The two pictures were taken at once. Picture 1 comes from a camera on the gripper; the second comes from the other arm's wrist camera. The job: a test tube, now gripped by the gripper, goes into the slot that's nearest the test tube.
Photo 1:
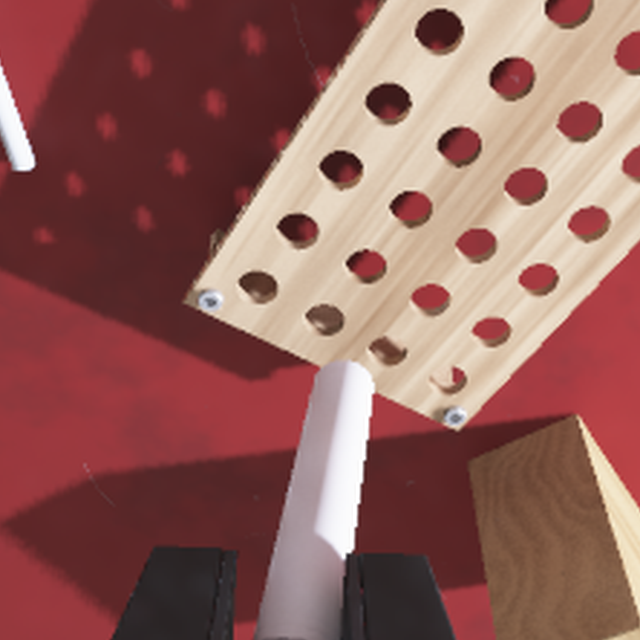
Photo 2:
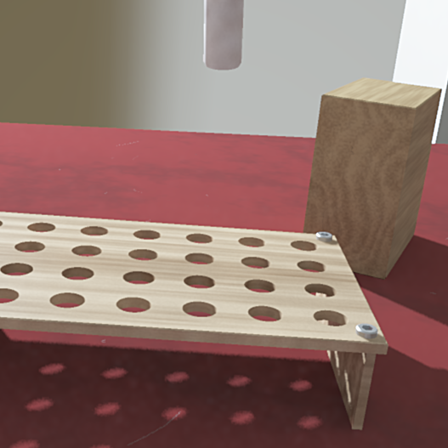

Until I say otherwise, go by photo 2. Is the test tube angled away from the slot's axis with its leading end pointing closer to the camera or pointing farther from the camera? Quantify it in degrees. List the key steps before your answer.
If it were straight, the test tube would be seen about 83° from end-on
It's seen about 73° from end-on
Its back end leans 83 - 73 = 10° closer to the camera, so its leading end points farther from the camera
=> Farther, 10°

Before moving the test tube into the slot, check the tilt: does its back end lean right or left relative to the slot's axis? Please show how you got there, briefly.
Leading end at (222, 64)
10 mm back along its center line: (223, 28)
If it were straight, that would be at (225, 27)
The difference has a component of 2.1 px left
At about 3.67 px/mm, that's 2.1 / 3.67 = 0.6 mm
Its back end leans asin(0.6 / 10) = 3° that way, so its leading end points right
=> Left
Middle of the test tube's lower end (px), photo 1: (344, 382)
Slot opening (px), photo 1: (341, 170)
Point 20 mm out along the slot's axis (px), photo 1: (341, 213)
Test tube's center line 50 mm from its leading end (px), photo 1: (304, 602)
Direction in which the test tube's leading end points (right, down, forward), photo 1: [0.07, -0.42, 0.90]
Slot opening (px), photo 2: (199, 309)
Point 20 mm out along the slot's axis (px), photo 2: (204, 250)
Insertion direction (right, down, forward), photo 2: [-0.07, 0.93, 0.36]
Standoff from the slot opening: 75.6 mm
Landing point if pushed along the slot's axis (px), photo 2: (201, 308)
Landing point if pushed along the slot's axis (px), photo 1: (341, 174)

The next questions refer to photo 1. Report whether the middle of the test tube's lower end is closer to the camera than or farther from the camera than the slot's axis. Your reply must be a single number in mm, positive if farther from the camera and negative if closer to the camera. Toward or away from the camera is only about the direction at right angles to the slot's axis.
1.0

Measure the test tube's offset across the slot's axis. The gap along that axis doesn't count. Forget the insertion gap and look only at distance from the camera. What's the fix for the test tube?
Move it toward the camera.
